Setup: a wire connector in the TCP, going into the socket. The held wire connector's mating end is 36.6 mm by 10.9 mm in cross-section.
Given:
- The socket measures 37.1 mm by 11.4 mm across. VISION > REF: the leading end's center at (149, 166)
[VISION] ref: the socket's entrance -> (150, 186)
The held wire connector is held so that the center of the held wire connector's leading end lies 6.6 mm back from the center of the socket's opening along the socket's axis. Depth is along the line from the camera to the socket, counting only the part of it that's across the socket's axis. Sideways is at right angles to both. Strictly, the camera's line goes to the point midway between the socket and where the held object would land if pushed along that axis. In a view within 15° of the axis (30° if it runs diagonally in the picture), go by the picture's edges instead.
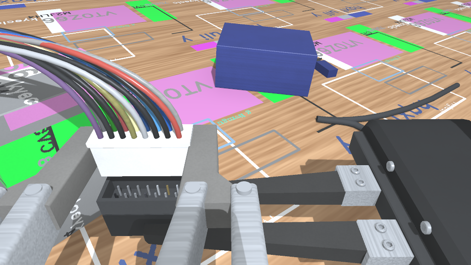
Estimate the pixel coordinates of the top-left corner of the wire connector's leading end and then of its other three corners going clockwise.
(109, 158), (195, 157), (192, 176), (101, 176)

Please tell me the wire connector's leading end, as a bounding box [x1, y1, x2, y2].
[101, 157, 195, 176]

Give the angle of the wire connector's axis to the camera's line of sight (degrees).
46.4°

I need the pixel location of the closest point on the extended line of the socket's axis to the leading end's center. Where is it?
(147, 175)

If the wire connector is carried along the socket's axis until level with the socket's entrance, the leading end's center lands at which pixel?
(152, 178)

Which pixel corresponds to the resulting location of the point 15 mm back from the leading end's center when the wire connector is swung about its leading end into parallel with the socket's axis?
(142, 138)

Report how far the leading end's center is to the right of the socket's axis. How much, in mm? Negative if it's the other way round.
2

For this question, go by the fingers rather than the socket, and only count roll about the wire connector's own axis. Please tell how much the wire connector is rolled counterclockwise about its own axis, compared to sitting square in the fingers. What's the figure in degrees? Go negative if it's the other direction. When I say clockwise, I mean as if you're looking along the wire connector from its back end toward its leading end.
0.0

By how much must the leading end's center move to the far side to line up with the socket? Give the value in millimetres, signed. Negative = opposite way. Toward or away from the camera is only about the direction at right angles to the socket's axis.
-5

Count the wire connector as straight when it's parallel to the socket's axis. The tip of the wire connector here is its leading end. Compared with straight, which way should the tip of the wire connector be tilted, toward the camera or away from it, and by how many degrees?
Toward the camera, 2.1°

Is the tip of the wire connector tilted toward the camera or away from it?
away
